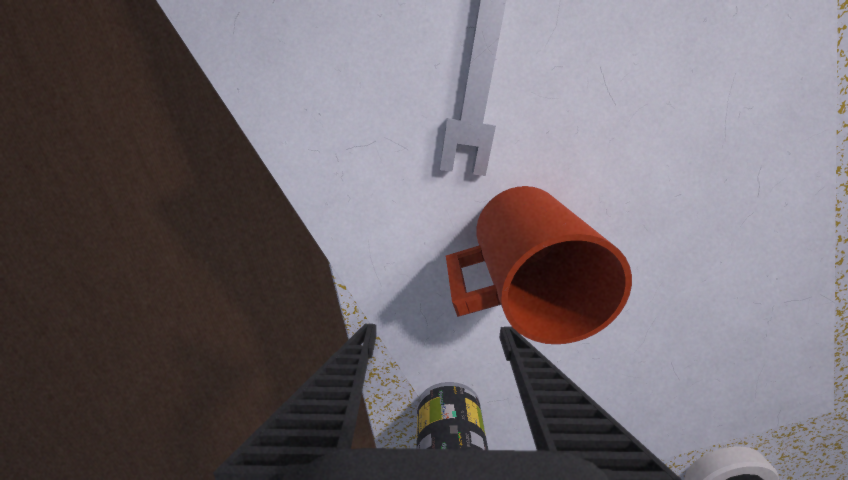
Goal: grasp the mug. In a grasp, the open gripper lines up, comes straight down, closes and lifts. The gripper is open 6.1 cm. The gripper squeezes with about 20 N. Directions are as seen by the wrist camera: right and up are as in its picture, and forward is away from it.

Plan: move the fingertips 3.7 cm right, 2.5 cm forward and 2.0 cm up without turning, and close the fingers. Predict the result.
It's held firmly, and lifts cleanly.

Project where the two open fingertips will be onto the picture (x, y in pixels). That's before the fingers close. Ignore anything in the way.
(448, 282) and (555, 285)
